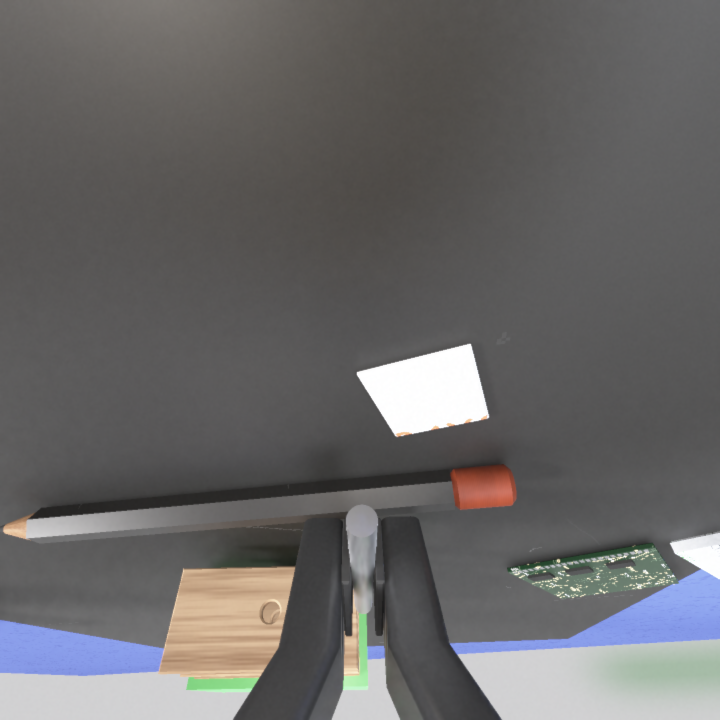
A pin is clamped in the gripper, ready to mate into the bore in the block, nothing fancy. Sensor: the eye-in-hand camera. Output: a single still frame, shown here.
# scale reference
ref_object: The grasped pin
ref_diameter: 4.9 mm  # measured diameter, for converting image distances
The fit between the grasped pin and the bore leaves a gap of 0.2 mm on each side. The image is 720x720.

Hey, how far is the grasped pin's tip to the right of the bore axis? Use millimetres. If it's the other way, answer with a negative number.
+26.2

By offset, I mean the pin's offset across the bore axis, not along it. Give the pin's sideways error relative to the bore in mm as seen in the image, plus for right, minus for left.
+26.2 mm

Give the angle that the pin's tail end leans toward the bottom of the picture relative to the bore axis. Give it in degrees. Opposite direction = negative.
0

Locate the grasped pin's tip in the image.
(363,604)

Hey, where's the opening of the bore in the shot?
(270,611)

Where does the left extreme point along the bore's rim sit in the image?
(261,611)

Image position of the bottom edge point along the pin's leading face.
(363,614)

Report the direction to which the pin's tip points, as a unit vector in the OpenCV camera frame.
[0.01, 0.65, 0.76]

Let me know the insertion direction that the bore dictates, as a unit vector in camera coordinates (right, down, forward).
[0.01, 0.65, 0.76]

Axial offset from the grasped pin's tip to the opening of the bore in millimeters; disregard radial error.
Unclear from nearly end-on: roughly 0 to 11 mm. A look from the side would help.

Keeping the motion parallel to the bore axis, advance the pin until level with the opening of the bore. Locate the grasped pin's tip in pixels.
(363,604)
